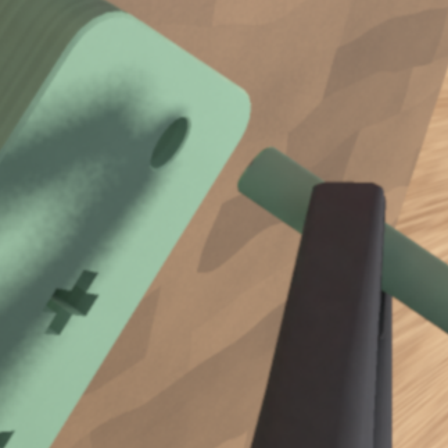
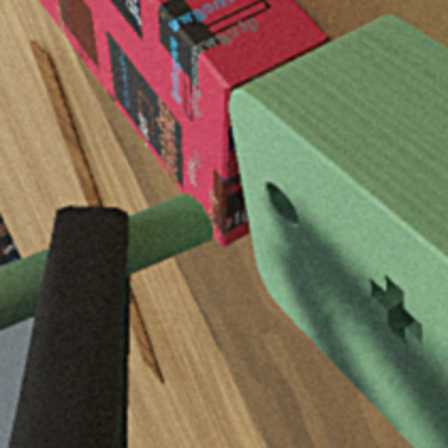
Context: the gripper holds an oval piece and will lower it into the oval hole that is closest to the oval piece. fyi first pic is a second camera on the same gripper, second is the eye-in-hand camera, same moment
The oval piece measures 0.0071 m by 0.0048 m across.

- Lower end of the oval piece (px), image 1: (252, 166)
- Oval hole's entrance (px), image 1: (171, 143)
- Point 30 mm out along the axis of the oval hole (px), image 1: (364, 266)
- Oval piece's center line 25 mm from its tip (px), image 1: (419, 279)
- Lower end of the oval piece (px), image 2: (200, 215)
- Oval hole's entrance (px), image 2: (281, 203)
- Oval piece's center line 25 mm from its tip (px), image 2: (19, 291)
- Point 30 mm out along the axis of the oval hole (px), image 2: (75, 316)
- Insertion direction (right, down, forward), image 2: [0.85, -0.45, 0.29]
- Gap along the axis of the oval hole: 10.1 mm
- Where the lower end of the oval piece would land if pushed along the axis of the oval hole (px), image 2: (267, 179)
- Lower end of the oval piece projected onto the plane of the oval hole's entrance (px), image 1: (191, 128)
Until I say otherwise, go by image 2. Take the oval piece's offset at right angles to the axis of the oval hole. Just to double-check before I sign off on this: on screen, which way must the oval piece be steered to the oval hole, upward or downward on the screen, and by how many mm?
Downward, 3.6 mm
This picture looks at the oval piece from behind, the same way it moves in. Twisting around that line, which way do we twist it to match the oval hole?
Counterclockwise.
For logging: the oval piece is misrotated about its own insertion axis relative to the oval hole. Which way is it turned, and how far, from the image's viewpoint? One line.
clockwise 21.2 degrees
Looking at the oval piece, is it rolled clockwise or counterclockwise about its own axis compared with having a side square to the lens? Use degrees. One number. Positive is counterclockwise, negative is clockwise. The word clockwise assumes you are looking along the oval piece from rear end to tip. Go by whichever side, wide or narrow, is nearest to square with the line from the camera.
25.8
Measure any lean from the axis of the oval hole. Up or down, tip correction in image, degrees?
Up 5.0°
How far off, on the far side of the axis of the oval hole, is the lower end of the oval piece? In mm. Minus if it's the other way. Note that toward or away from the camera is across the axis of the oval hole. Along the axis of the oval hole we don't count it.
0.4
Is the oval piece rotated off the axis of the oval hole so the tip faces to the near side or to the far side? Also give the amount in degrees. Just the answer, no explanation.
Far side, 8.8°
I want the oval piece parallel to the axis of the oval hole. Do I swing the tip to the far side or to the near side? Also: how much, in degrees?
Near side, 8.8°
